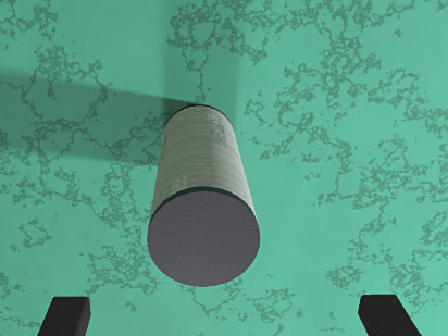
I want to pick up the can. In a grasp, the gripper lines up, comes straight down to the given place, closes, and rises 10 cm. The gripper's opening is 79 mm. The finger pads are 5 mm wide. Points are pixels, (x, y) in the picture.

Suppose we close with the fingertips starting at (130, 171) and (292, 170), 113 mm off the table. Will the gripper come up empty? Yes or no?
Yes
